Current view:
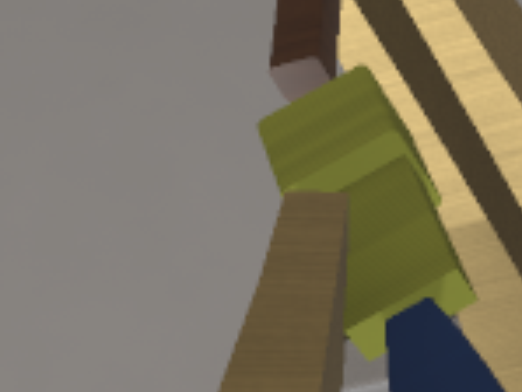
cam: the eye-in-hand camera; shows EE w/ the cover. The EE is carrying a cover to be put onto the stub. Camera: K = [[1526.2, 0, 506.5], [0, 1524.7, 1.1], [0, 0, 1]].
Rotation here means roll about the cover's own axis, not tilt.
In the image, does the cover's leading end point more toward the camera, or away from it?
away
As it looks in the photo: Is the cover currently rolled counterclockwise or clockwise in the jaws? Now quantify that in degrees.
25° counterclockwise
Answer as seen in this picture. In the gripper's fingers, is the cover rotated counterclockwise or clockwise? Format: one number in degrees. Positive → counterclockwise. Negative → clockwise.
25
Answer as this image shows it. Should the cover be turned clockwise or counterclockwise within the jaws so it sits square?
clockwise
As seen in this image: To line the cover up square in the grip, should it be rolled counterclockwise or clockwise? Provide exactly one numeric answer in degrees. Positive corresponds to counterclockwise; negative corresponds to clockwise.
-25
